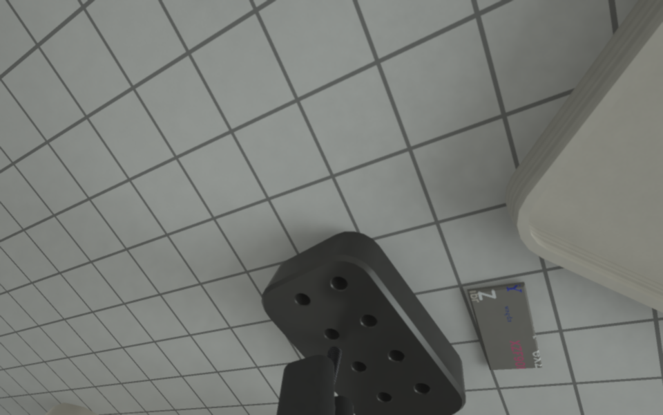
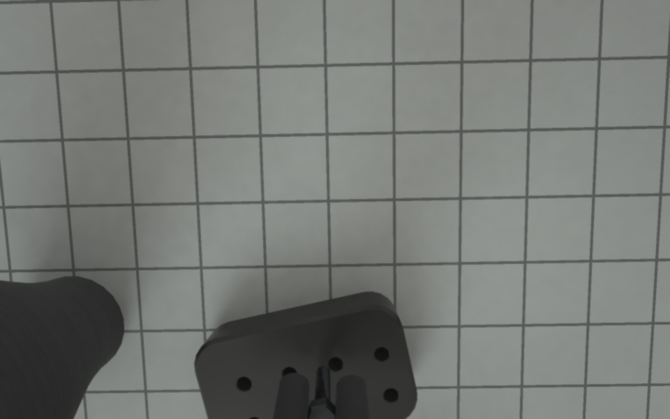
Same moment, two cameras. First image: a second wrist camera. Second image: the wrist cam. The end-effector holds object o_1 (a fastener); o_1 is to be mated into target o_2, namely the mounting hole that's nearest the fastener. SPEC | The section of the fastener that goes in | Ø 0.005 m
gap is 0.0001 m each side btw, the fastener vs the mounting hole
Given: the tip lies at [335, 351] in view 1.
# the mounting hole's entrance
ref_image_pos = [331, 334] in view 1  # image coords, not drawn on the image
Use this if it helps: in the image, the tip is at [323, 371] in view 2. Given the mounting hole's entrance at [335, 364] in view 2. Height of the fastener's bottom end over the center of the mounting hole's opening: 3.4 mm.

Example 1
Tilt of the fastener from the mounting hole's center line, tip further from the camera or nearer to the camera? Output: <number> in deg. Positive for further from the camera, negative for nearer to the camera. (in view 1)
2
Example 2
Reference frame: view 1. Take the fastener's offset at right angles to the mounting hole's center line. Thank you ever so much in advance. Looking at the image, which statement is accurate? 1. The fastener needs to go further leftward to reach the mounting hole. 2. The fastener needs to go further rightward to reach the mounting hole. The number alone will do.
1
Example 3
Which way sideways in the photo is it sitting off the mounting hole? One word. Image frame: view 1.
right
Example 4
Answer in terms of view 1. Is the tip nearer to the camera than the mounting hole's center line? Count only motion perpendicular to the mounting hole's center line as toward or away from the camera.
no
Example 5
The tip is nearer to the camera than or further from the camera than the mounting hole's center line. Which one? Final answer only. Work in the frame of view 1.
further
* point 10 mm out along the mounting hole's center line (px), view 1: [324, 358]
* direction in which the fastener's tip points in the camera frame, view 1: [0.23, -0.42, 0.88]
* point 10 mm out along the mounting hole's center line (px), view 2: [335, 381]
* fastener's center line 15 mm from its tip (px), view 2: [322, 400]
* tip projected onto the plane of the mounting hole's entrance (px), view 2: [323, 366]
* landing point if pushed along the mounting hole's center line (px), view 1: [337, 343]
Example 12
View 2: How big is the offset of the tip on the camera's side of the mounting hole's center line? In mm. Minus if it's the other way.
-0.8
